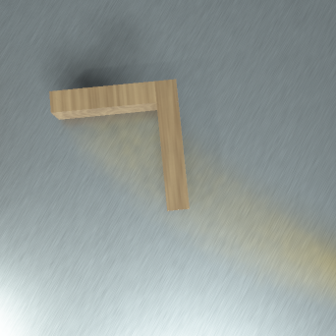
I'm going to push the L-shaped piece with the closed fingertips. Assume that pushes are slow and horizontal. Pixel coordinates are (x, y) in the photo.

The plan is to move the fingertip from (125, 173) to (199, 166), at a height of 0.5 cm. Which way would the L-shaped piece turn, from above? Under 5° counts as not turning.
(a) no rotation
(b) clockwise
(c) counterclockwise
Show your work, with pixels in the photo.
In the photo, it goes mostly right.
The center of mass is at (141, 126).
The push's line passes below the center of mass.
Pushing right, below the center of mass, turns it counterclockwise.
Answer: c
